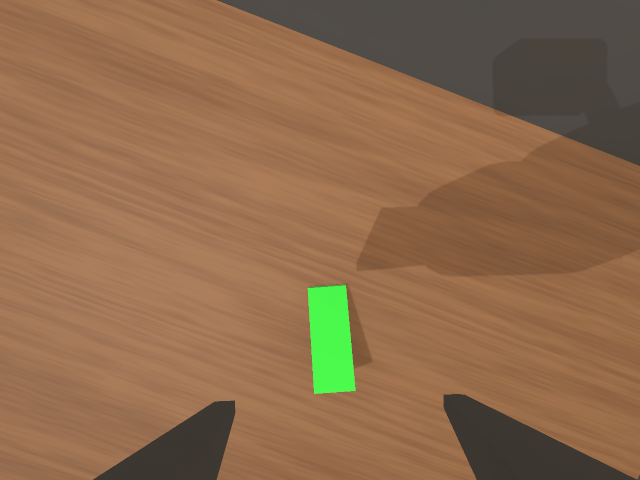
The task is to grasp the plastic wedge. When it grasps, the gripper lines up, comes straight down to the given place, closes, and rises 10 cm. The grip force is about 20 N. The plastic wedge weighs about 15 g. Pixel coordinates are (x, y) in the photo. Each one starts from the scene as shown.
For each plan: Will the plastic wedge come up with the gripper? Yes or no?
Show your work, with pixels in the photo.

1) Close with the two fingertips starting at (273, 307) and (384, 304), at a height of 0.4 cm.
Way in: clear.
The fingers overlap it by 0.6 cm from their tips.
Width at the pads: 2.1 cm
Once gripped, the pads press on it head-on.
Weight: about 15 g
Center of mass: (331, 345), 2.2 cm horizontally from the middle of where it's gripped
The pads can hold that.
Answer: Yes

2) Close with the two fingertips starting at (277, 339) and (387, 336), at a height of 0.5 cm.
Way in: clear.
The fingers overlap it by 1.3 cm from their tips.
Width at the pads: 2.1 cm
Once gripped, the pads press on it head-on.
Weight: about 15 g
Center of mass: (331, 345), 0.3 cm horizontally from the middle of where it's gripped
The pads can hold that.
Answer: Yes

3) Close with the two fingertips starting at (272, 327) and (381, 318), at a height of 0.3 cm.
Way in: clear.
The fingers overlap it by 1.1 cm from their tips.
Width at the pads: 2.1 cm
Once gripped, the pads press on it head-on.
Weight: about 15 g
Center of mass: (331, 345), 1.2 cm horizontally from the middle of where it's gripped
The pads can hold that.
Answer: Yes

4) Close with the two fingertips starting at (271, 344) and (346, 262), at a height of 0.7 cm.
Way in: clear.
The fingers overlap it by 0.1 cm from their tips.
They meet a corner or a slope.
That's too steep for friction to hold.
Answer: No

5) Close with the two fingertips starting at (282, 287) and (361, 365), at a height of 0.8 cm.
Way in: clear.
The fingers overlap it by 1.5 cm from their tips.
They meet a corner or a slope.
That's too steep for friction to hold.
Answer: No

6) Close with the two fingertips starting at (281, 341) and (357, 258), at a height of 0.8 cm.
Way in: clear.
The fingers overlap it by 0.2 cm from their tips.
They only catch its edge, so the first finger pushes it aside.
Answer: No

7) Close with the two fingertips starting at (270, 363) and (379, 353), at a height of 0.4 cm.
Way in: clear.
The fingers overlap it by 1.9 cm from their tips.
Width at the pads: 2.2 cm
Once gripped, the pads press on it head-on.
Weight: about 15 g
Center of mass: (331, 345), 0.9 cm horizontally from the middle of where it's gripped
The pads can hold that.
Answer: Yes

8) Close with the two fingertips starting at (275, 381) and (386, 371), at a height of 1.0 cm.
Way in: clear.
The fingers overlap it by 1.6 cm from their tips.
Width at the pads: 2.1 cm
Once gripped, the pads press on it head-on.
Weight: about 15 g
Center of mass: (331, 345), 1.8 cm horizontally from the middle of where it's gripped
The pads can hold that.
Answer: Yes
